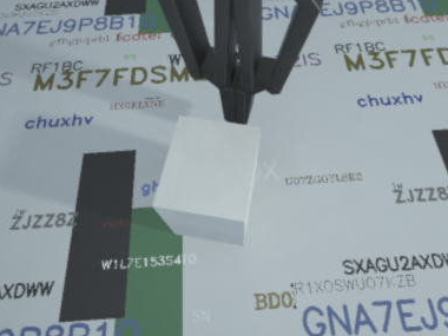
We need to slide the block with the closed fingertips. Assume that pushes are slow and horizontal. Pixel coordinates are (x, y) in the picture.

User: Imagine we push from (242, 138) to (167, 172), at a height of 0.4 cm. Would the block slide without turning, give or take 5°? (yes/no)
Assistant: no
